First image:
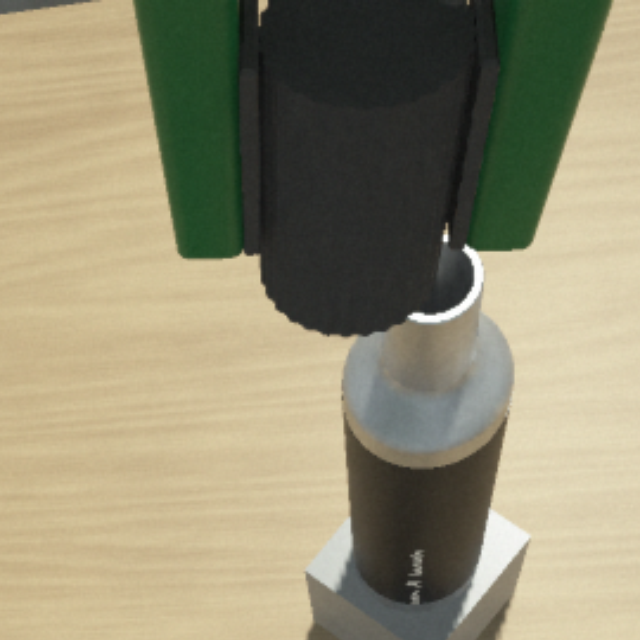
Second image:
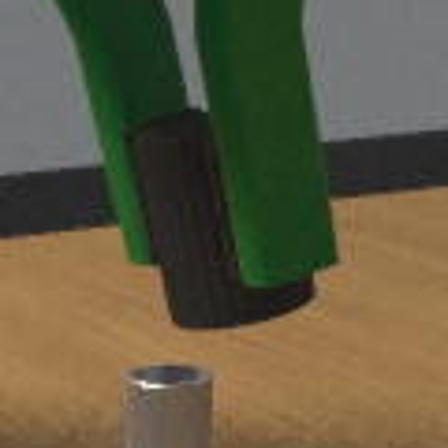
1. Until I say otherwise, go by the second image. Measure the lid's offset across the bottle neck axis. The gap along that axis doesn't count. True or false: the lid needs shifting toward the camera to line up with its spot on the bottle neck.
False
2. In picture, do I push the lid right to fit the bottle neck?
No
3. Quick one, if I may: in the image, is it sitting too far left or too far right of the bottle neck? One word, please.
right
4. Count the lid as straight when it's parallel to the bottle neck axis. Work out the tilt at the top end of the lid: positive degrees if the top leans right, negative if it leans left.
-11°
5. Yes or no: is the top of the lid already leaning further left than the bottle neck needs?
yes
